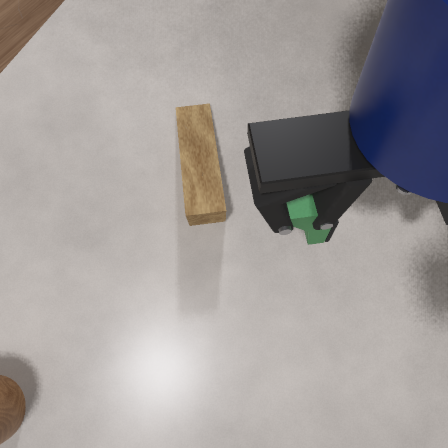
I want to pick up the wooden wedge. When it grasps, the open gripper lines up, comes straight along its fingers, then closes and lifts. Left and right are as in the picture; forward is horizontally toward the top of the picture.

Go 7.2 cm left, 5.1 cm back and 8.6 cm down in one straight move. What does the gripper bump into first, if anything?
The table
